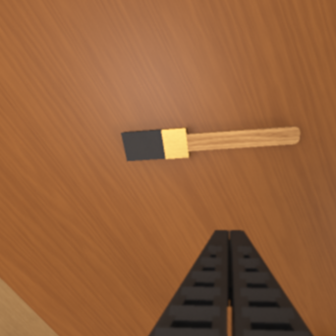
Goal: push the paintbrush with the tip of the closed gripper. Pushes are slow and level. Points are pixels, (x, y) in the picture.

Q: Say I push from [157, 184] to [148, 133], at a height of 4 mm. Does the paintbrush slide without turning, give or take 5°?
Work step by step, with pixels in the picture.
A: In the picture, it goes mostly up.
The center of mass is at [198, 141].
The push's line passes left of the center of mass.
Pushing up, left of the center of mass, turns it clockwise.
Answer: No
